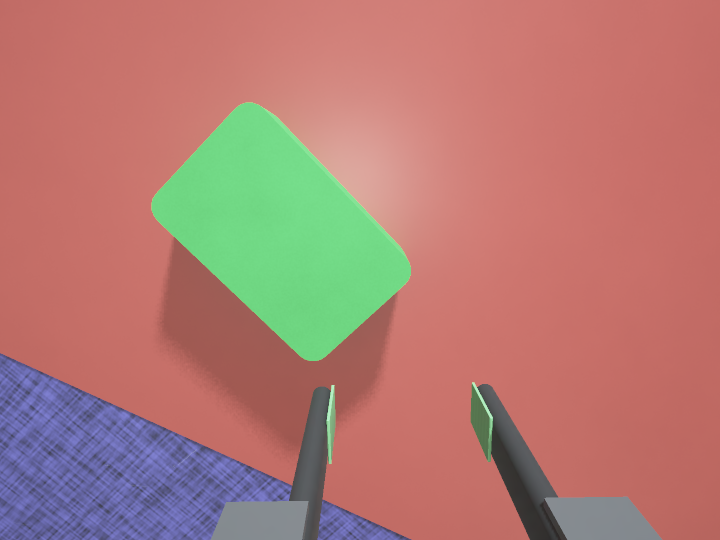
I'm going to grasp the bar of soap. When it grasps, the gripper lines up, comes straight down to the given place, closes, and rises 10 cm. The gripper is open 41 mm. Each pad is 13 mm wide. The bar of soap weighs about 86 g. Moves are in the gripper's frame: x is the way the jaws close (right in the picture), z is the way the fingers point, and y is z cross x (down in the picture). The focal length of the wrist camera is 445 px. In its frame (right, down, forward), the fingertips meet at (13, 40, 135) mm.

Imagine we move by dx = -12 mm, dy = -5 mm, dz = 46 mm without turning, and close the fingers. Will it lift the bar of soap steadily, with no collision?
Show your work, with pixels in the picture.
Open fingertips: (312, 334) and (414, 332)
Their height above the table: 10 mm
Way in: a finger hits the bar of soap at (306, 331).
Answer: No
